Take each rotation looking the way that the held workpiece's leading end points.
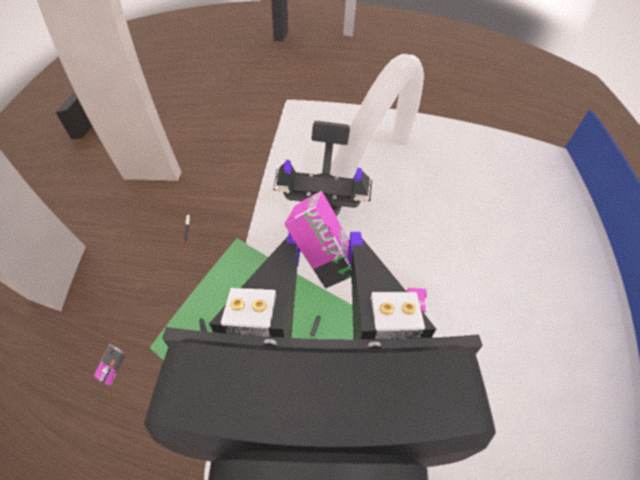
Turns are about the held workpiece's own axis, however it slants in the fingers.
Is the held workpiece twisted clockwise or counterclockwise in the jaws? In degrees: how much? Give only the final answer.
30° counterclockwise
